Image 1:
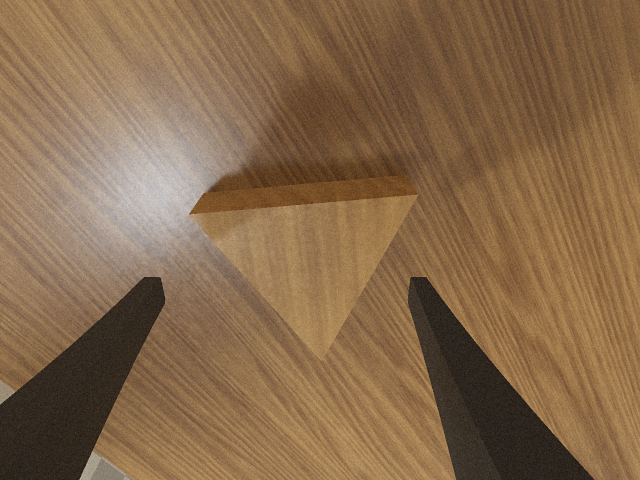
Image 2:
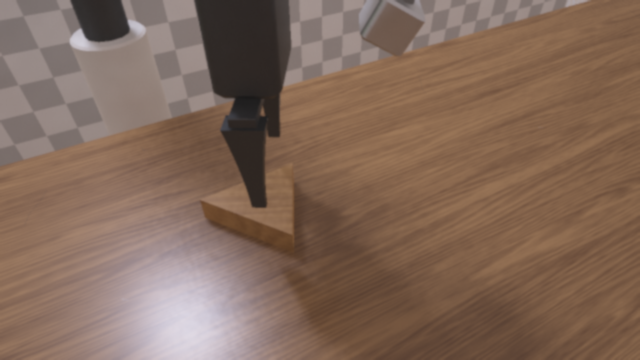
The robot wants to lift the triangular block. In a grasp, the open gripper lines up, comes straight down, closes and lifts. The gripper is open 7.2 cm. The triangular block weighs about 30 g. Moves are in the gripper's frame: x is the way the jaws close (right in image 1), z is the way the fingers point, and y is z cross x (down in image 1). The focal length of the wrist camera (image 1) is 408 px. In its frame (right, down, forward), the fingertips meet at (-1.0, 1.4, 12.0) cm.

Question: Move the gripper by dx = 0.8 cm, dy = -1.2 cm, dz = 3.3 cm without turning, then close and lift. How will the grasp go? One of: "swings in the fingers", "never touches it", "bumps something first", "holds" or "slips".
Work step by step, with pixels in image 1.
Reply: Open fingertips: (212, 207) and (417, 207)
Their height above the table: 1.0 cm
Way in: a finger hits the triangular block at (195, 213).
Answer: bumps something first
